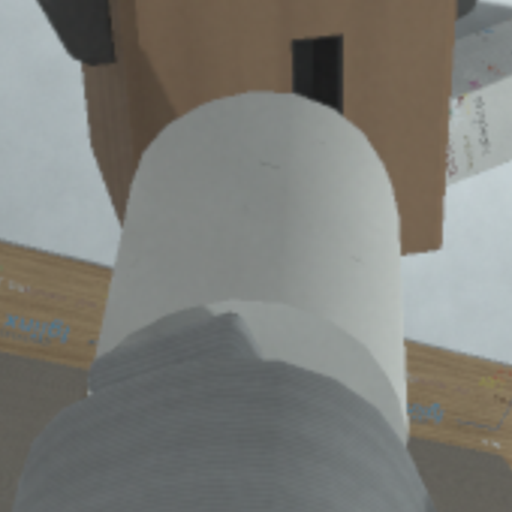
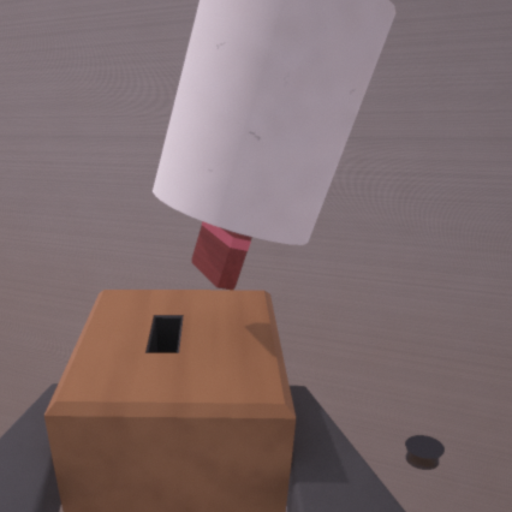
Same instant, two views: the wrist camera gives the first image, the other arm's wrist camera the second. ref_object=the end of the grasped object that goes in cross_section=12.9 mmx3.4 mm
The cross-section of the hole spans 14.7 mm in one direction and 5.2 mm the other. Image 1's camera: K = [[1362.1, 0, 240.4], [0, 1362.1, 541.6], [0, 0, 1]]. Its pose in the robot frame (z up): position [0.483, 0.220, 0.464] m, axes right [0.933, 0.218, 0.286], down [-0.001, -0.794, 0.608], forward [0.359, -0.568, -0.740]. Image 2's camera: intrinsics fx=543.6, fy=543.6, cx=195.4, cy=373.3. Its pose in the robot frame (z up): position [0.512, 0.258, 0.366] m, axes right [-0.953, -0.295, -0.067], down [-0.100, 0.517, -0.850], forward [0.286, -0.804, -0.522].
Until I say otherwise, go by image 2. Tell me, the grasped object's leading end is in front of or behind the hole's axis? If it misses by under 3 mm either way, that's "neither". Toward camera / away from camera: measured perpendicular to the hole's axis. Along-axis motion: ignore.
neither
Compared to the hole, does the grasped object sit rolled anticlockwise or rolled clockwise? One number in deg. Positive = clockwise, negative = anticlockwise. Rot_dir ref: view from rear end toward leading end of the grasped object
-22.6
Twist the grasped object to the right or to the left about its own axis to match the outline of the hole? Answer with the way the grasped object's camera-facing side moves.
left
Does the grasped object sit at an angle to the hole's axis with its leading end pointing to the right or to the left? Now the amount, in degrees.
left, 17.0°
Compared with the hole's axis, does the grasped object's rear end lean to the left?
no
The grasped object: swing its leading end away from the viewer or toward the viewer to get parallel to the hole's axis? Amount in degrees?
away, 5.5°
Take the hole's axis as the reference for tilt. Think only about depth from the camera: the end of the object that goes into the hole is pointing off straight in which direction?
Toward the camera
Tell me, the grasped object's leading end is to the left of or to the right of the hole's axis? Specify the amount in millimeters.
right, 9 mm
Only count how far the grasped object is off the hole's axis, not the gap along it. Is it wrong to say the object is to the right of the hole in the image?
No
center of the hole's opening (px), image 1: (317, 104)
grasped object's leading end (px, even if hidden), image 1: (268, 161)
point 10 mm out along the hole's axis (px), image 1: (342, 138)
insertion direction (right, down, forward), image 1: [-0.23, -0.61, 0.76]
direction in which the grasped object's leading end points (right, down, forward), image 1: [0.06, -0.72, 0.70]
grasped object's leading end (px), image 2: (211, 276)
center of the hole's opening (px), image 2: (165, 332)
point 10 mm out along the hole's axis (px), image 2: (163, 283)
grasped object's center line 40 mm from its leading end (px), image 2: (290, 23)
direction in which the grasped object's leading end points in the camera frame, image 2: [-0.28, 0.86, 0.43]
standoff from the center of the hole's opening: 11 mm
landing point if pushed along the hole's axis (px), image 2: (211, 330)
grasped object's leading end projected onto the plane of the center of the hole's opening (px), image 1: (245, 123)
